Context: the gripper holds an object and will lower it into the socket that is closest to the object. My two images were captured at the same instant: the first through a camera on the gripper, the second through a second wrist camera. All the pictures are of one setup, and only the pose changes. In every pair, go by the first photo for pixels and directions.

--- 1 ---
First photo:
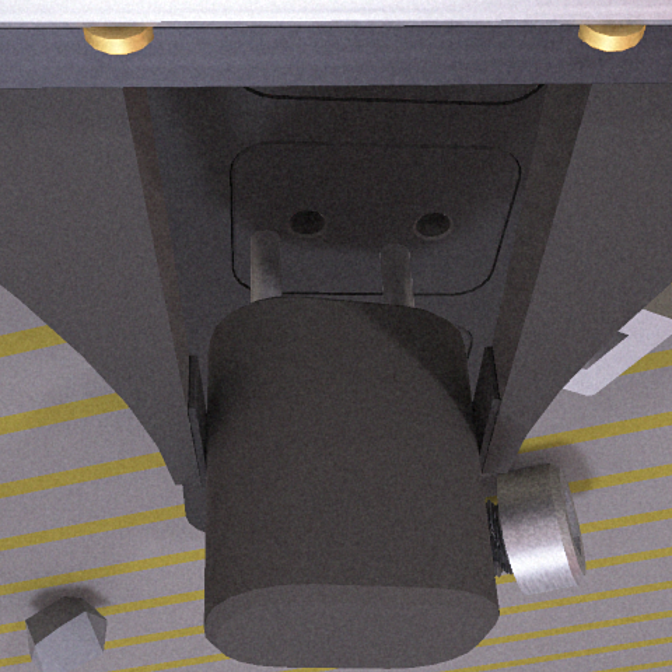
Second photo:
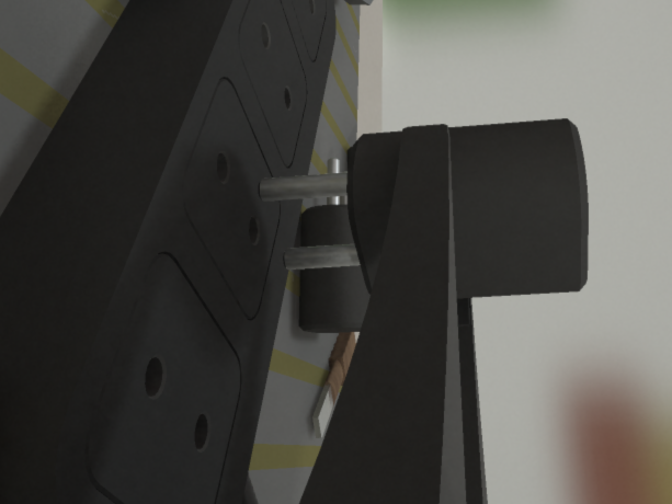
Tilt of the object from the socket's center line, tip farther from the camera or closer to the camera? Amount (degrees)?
0 deg

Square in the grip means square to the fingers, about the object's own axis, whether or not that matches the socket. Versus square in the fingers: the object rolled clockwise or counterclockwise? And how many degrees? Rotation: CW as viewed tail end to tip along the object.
clockwise, 11 deg

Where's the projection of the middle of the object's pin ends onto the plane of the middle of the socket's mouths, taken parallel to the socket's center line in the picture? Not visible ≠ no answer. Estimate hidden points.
(329, 216)

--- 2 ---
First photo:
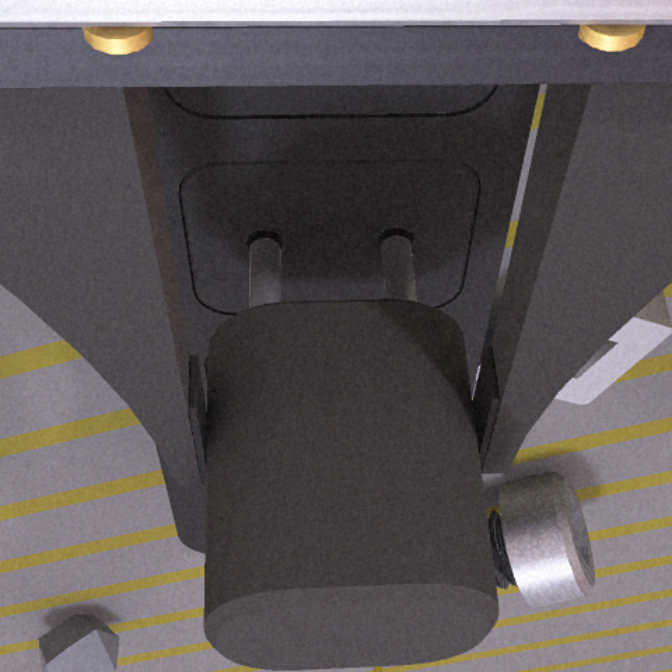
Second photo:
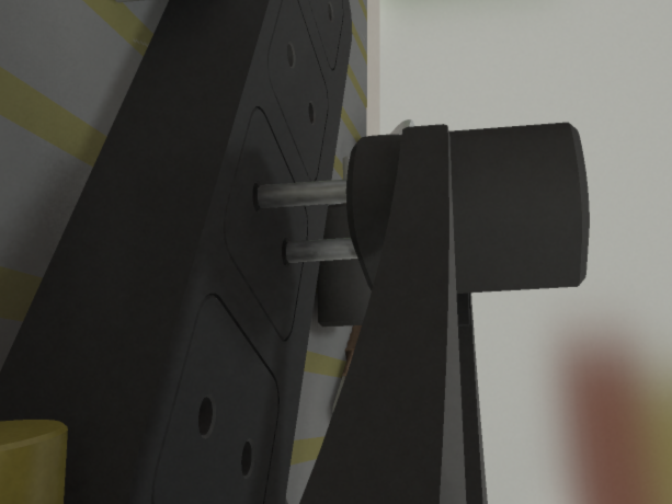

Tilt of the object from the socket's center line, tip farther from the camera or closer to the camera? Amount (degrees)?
0 deg

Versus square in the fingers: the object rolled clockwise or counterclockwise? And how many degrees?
0 deg

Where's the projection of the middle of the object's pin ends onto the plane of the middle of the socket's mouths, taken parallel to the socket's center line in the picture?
(330, 243)

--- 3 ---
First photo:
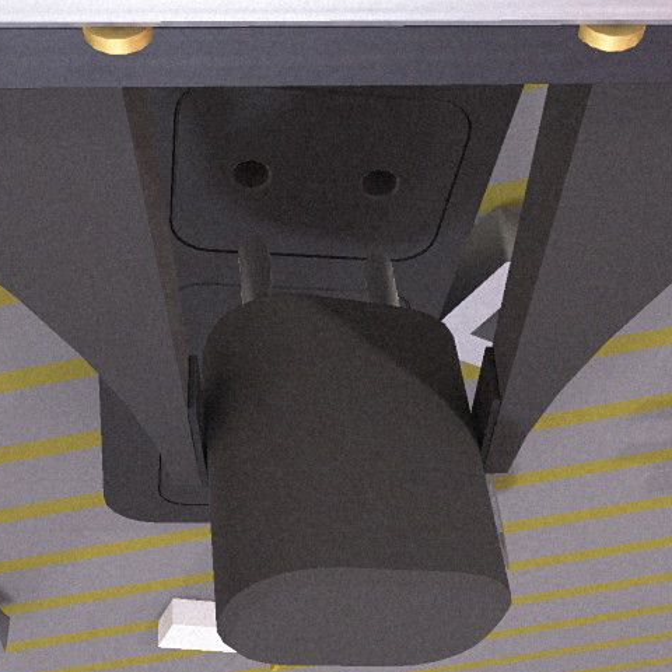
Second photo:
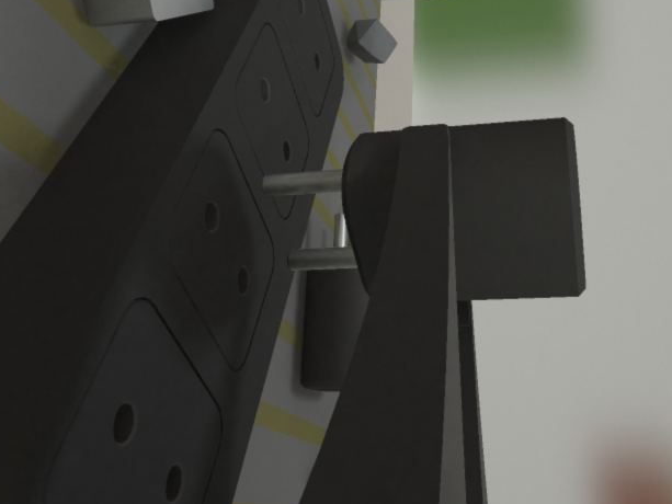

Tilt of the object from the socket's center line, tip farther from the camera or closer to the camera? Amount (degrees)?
farther, 2 deg

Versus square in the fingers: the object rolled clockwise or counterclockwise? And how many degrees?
clockwise, 17 deg

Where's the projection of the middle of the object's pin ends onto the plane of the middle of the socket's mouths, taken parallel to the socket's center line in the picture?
(312, 209)

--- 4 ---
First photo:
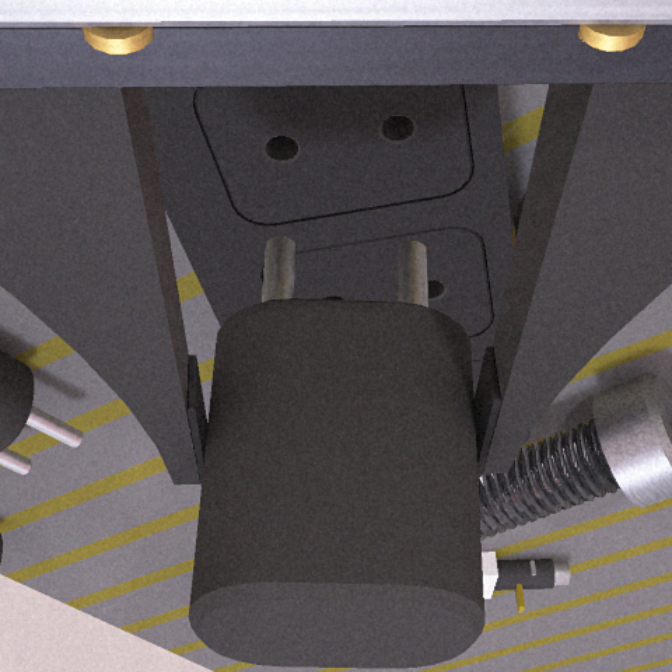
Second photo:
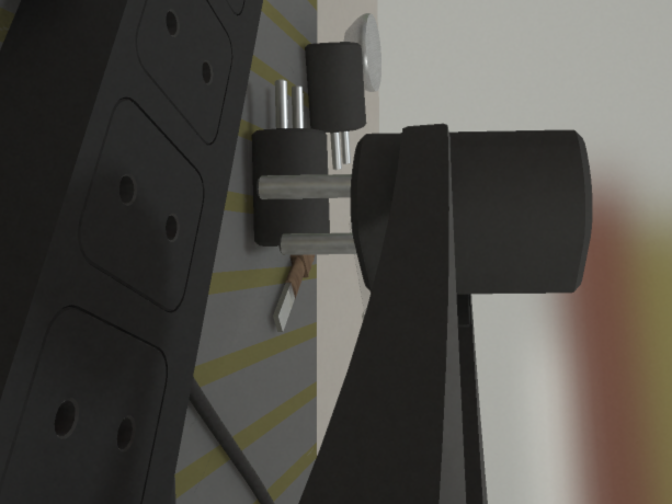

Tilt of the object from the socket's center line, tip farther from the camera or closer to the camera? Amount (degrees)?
closer, 1 deg

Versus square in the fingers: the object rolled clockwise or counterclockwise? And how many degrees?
0 deg

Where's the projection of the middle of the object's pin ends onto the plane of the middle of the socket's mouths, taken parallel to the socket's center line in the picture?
(339, 125)

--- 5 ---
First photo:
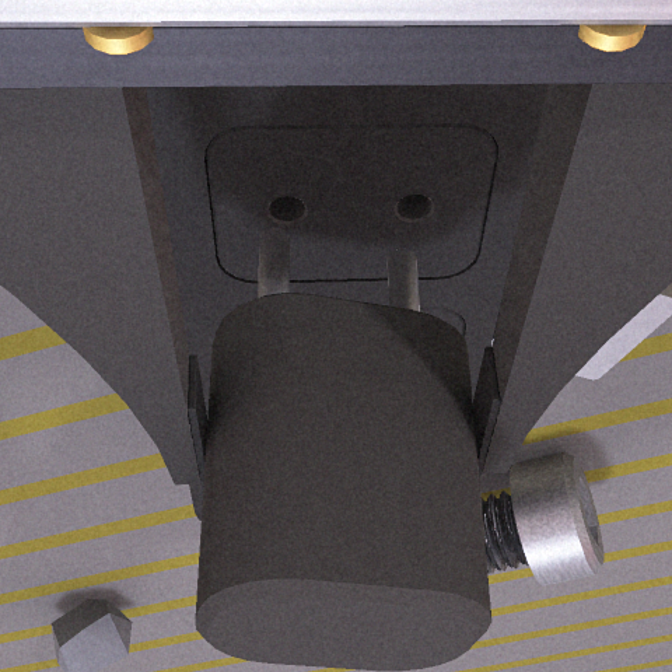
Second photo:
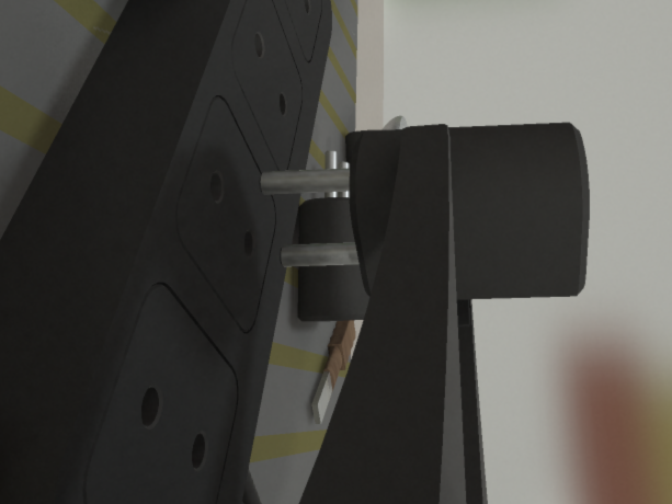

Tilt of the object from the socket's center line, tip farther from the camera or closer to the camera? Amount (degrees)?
0 deg

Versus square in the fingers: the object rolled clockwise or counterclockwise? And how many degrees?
clockwise, 13 deg

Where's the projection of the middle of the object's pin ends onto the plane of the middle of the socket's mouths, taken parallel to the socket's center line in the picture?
(337, 210)

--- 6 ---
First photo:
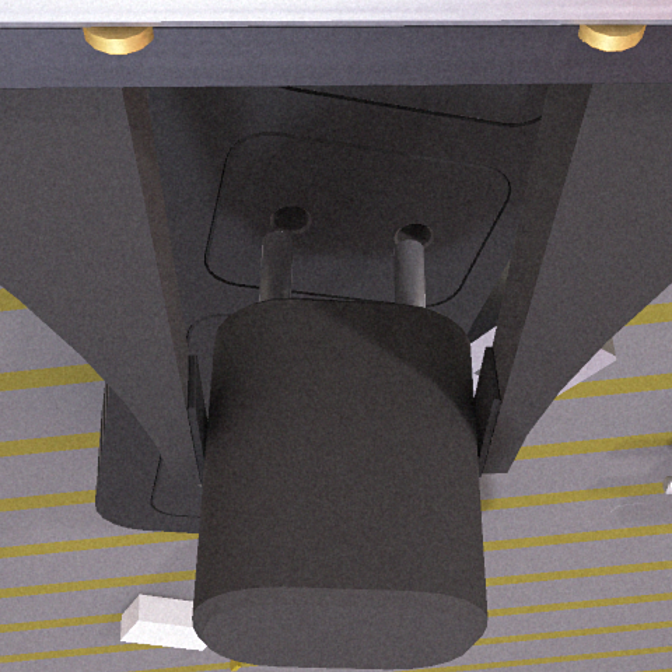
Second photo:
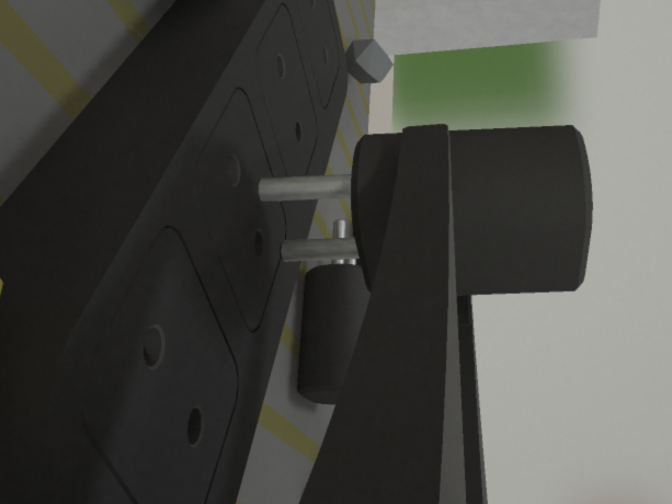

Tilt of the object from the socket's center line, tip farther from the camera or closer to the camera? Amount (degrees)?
0 deg

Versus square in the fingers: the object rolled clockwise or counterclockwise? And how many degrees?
clockwise, 3 deg

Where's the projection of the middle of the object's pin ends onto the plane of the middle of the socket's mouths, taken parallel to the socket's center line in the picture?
(342, 218)
